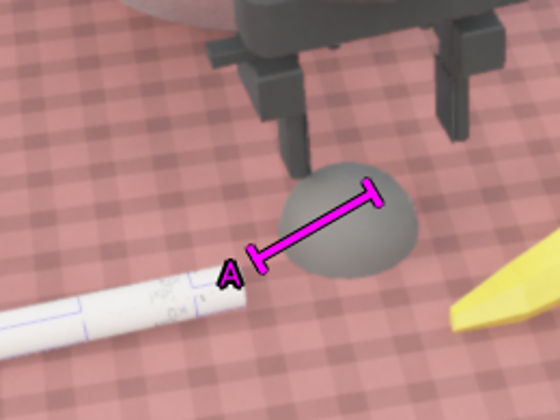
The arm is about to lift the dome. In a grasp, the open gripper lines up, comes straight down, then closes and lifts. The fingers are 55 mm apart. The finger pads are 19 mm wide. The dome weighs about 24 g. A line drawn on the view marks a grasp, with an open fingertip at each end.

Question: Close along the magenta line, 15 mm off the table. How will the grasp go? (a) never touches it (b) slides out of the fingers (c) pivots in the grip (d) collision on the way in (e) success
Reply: d
